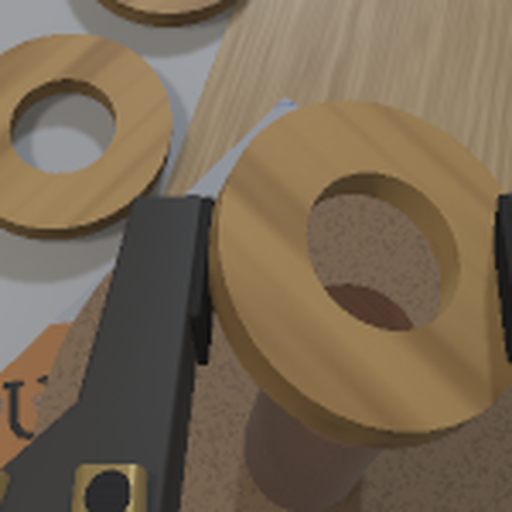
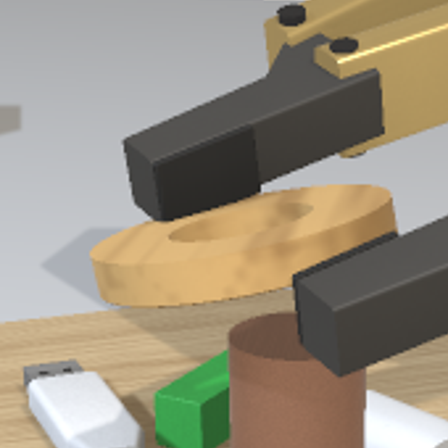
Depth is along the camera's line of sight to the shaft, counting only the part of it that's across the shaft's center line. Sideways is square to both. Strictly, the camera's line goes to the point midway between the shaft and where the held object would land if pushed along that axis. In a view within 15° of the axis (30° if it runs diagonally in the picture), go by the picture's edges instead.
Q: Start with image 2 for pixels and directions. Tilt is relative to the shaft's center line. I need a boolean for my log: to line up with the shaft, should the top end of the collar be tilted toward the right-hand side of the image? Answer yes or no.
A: yes
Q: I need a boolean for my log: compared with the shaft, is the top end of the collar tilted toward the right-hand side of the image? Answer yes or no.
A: no
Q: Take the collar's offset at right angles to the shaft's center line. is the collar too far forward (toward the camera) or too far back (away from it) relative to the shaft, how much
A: too far forward, 4 mm
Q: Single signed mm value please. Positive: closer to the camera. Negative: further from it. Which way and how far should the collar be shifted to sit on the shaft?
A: -4
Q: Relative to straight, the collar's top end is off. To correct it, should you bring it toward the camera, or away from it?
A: toward
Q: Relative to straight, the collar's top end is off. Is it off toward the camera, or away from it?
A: away
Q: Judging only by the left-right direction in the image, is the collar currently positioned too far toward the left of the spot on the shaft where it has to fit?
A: Yes
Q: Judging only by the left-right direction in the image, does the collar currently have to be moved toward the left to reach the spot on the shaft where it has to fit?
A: No
